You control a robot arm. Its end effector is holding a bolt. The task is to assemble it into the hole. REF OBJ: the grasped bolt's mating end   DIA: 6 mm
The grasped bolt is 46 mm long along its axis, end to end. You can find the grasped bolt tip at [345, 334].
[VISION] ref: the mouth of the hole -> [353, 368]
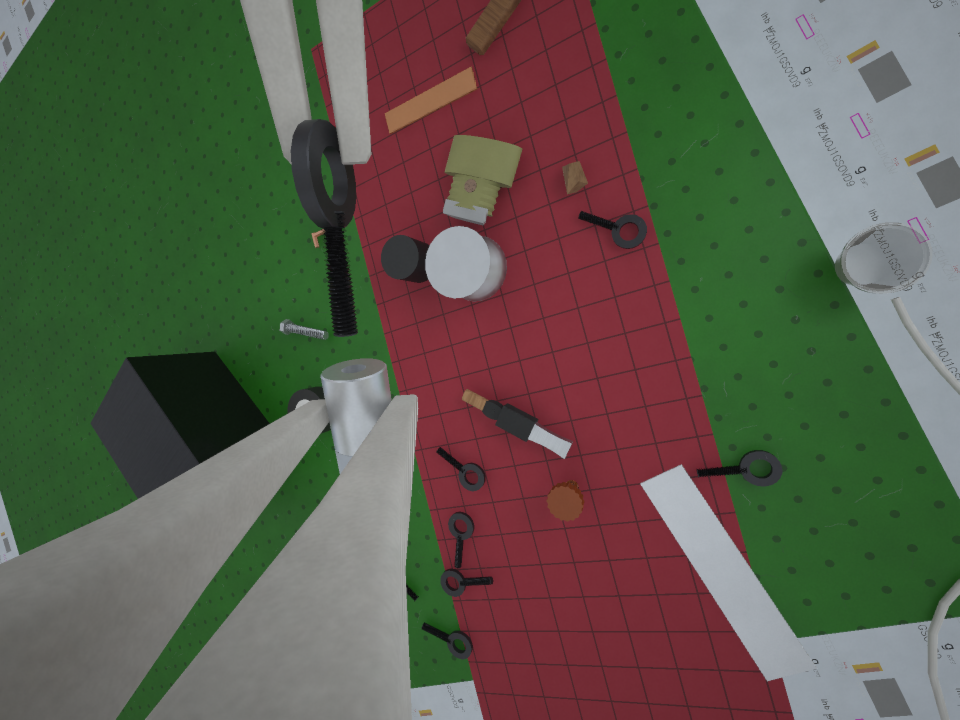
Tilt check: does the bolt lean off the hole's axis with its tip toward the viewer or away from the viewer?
toward
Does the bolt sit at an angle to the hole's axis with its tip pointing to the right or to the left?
left
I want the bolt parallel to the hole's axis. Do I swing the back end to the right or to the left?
left
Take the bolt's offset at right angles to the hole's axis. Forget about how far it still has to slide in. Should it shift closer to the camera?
No
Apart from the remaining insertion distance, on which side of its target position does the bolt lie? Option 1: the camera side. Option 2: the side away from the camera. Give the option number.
1
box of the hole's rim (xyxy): [341, 364, 366, 373]
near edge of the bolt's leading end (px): [346, 336]
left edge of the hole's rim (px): [341, 370]
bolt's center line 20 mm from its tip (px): [336, 249]
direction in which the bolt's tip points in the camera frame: [0.03, 0.96, 0.27]
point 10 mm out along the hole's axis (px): [347, 331]
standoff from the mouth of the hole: 10.4 mm
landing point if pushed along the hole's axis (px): [352, 374]
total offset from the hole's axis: 3.9 mm
